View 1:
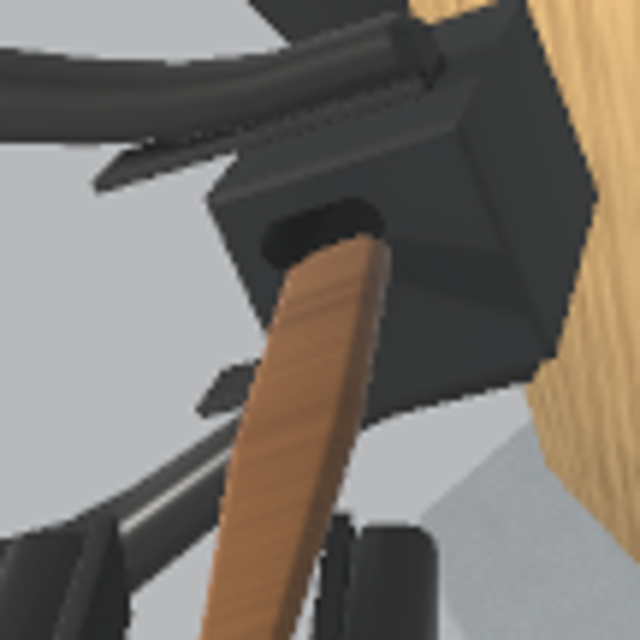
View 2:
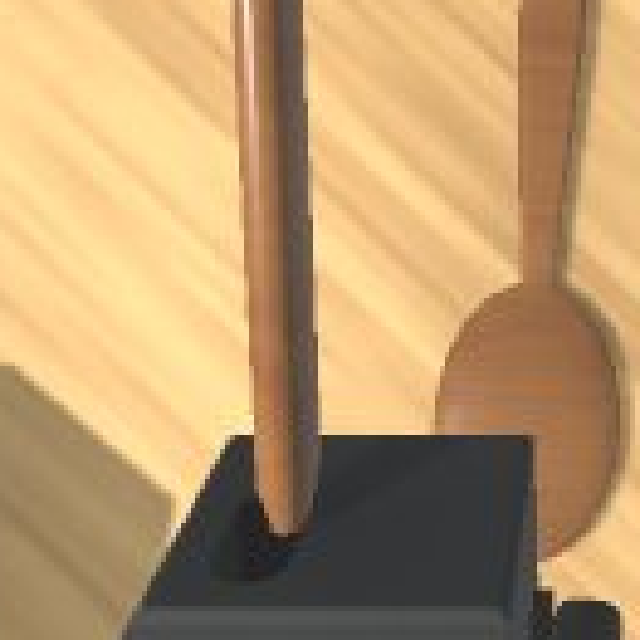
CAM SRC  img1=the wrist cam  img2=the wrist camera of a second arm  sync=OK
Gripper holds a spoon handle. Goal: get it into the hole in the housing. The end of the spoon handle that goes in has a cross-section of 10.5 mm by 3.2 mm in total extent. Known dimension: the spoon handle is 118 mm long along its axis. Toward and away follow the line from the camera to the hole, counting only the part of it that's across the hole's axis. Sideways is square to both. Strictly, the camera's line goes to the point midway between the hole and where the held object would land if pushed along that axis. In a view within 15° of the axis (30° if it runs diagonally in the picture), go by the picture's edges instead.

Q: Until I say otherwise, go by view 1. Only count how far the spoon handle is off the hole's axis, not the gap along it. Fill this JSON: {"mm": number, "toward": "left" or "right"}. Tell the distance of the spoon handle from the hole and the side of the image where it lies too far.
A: {"mm": 2.5, "toward": "right"}
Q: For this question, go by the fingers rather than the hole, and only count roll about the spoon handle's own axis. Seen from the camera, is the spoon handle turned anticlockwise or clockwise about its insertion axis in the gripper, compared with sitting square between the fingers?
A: Anticlockwise
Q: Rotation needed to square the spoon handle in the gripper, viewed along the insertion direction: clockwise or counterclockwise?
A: Clockwise
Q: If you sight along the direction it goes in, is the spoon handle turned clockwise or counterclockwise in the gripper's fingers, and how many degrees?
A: Counterclockwise, 20 degrees
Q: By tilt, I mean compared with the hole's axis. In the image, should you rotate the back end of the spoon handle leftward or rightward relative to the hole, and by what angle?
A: Leftward, 6°
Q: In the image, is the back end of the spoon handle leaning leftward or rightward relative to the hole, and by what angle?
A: Rightward, 6°
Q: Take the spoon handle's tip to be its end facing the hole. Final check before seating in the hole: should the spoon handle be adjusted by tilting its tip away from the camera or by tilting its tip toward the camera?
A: It should be adjusted by tilting its tip 6° toward the camera.
